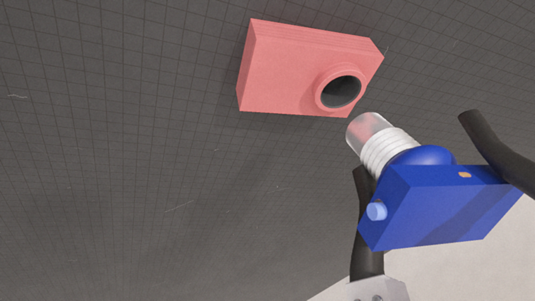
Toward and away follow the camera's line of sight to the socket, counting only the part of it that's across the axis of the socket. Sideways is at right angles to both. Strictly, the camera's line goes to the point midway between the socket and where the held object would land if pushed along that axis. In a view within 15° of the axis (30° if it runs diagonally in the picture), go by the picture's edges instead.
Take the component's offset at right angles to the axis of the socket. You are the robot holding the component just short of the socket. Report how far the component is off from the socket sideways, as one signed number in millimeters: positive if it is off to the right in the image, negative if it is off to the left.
+1 mm
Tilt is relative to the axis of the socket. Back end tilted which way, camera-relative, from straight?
Toward the camera.
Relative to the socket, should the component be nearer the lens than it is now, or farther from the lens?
Nearer
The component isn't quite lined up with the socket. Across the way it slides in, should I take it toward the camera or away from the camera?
toward
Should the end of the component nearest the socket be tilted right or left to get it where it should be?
right
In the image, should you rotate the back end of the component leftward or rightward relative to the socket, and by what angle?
Leftward, 11.7°
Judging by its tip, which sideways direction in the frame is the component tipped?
Left
